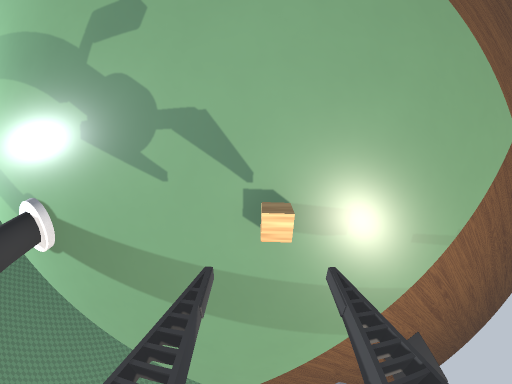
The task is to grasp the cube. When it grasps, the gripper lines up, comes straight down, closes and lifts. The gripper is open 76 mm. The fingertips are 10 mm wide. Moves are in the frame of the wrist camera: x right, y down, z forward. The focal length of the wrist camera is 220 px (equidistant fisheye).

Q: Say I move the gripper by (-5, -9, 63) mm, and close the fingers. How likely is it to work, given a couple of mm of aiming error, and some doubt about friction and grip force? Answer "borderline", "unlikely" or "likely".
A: borderline

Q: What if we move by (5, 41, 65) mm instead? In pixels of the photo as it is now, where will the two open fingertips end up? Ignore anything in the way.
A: (233, 287) and (309, 287)

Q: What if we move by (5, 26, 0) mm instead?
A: (223, 305) and (330, 304)

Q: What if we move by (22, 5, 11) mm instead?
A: (247, 273) and (348, 271)

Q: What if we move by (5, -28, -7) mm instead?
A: (217, 233) and (340, 234)
